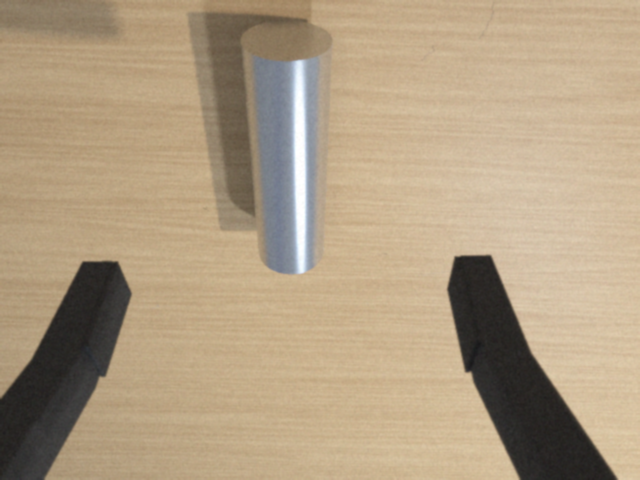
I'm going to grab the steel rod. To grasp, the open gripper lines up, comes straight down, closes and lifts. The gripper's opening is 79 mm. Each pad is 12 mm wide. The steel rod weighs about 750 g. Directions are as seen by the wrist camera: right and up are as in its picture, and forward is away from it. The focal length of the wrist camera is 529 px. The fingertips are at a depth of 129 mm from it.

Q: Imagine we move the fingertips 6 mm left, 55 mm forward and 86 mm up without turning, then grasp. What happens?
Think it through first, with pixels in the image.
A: Open fingertips: (167, 18) and (394, 13)
Their height above the table: 19 mm
Way in: clear.
Between the pads: nothing. They close 2 mm to the side of it.
Answer: The fingers miss it, and close on air.

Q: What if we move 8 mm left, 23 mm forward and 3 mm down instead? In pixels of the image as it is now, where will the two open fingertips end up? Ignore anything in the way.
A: (128, 282) and (402, 278)

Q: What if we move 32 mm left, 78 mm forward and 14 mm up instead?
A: (117, 228) and (318, 225)

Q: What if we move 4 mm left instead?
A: (109, 279) and (432, 274)

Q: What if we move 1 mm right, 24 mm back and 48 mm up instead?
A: (85, 46) and (483, 37)

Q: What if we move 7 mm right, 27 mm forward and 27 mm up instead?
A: (181, 178) and (450, 173)

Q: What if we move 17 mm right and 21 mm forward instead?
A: (213, 272) and (492, 267)

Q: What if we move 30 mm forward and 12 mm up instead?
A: (161, 231) and (425, 227)
